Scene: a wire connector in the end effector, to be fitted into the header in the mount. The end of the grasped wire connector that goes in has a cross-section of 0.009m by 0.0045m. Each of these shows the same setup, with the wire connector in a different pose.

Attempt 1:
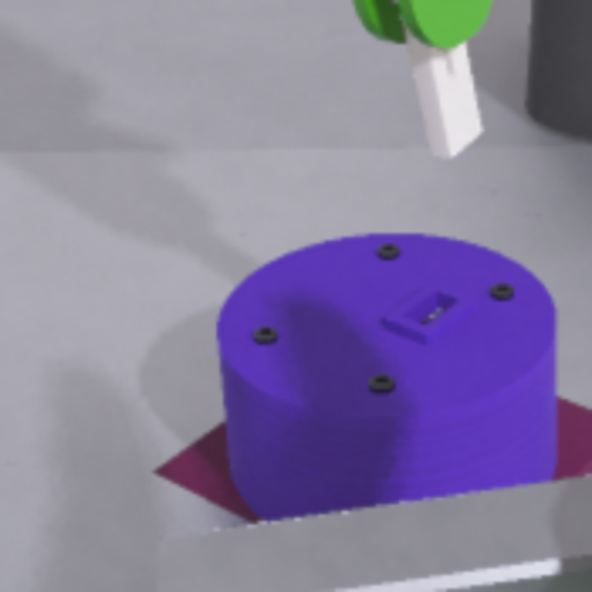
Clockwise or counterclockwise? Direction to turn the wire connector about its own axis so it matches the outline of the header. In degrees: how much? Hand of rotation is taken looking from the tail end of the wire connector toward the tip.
Clockwise, 1°
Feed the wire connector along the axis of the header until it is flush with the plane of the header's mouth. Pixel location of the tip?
(460, 286)

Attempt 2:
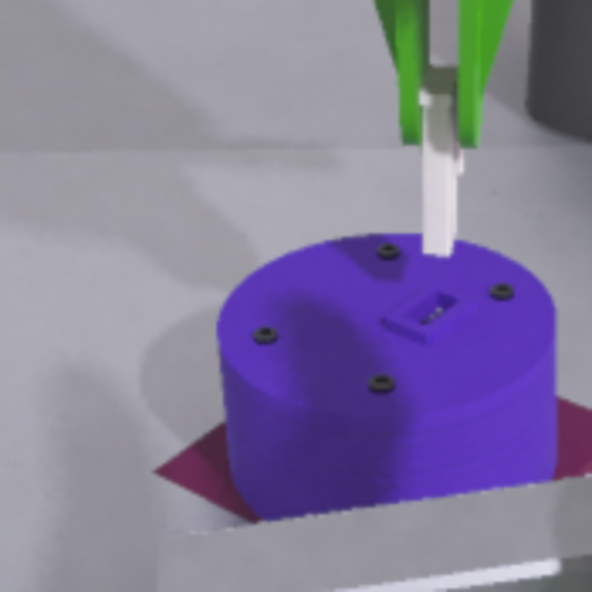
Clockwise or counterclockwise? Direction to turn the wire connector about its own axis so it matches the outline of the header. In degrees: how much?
Clockwise, 28°
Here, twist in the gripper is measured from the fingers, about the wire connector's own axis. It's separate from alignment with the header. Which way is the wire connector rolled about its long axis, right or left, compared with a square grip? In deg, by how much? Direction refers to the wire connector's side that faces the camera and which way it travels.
Left, 3°
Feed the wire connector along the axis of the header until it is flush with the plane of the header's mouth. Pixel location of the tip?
(441, 295)

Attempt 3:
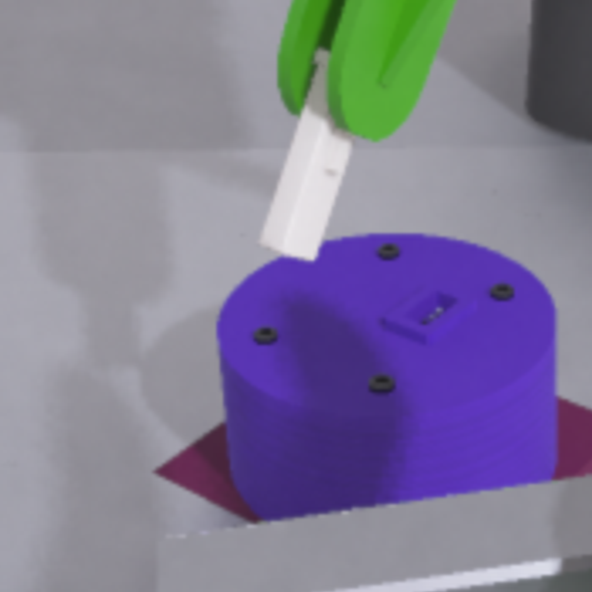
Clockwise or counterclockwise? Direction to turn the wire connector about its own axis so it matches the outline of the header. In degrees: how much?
Clockwise, 3°
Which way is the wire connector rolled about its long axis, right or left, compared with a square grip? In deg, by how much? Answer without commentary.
0°
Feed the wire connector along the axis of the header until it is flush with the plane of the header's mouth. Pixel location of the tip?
(297, 405)

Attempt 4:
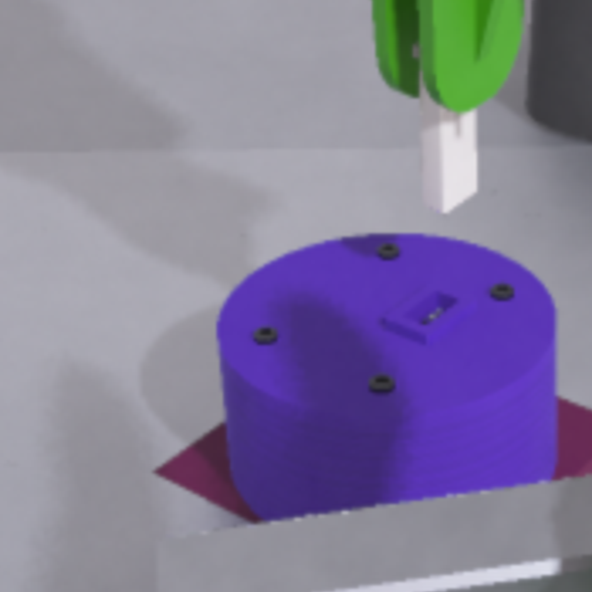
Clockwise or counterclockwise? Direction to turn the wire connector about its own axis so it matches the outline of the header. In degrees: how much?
Counterclockwise, 1°
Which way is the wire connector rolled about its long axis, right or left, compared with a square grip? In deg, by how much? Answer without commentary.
0°
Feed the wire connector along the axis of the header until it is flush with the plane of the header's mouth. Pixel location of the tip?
(452, 291)

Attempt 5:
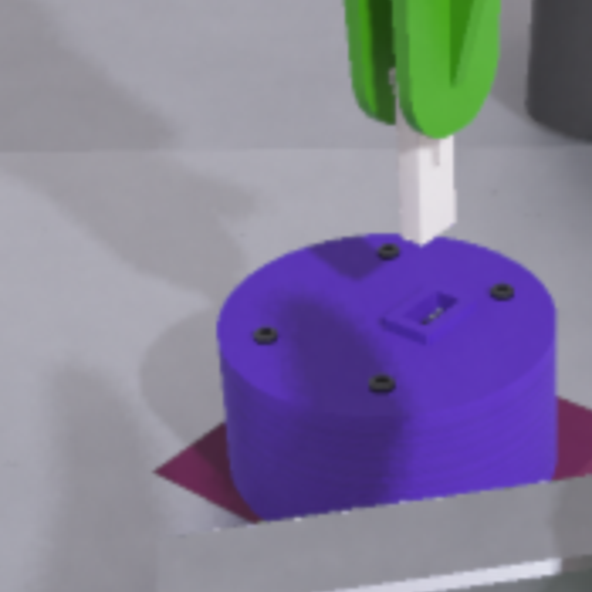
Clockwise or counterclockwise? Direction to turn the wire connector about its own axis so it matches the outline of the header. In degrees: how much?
0°
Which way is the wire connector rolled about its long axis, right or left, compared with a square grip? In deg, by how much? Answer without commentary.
0°
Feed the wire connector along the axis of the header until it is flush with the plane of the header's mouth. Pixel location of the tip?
(430, 307)

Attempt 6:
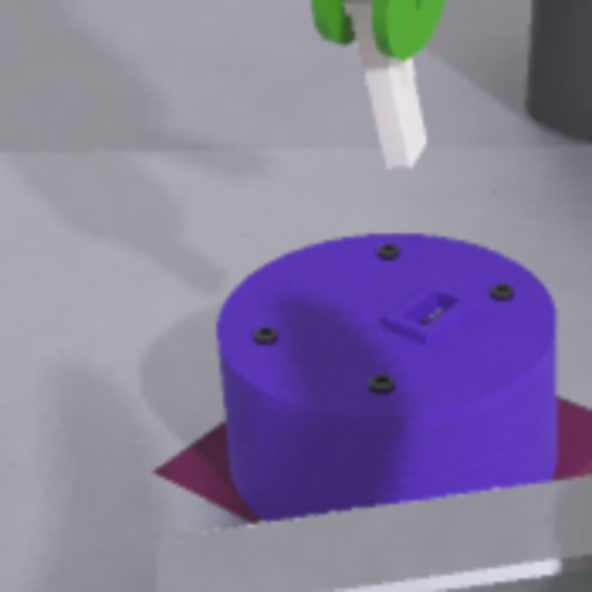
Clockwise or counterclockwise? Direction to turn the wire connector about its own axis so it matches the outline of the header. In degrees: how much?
Clockwise, 20°
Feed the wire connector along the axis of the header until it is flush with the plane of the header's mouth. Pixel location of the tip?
(412, 295)

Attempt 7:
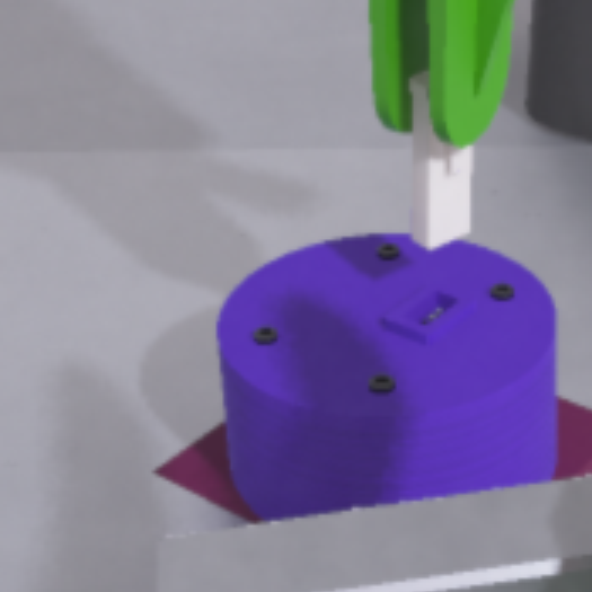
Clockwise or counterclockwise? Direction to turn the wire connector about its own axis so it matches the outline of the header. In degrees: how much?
Counterclockwise, 13°
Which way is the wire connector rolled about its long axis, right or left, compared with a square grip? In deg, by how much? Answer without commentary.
Left, 22°
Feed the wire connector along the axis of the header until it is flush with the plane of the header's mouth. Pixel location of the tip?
(442, 299)

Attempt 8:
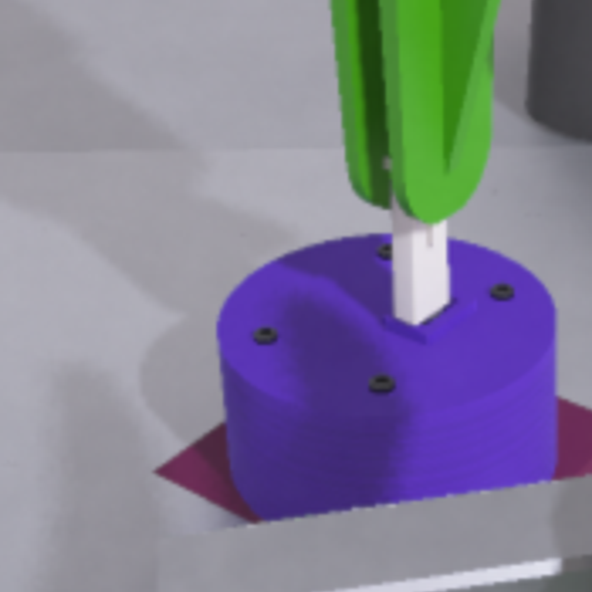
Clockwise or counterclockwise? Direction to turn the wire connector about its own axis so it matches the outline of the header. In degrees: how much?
0°
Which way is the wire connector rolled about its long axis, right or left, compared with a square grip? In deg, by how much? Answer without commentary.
0°
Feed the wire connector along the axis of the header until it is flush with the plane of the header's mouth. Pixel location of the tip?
(421, 314)
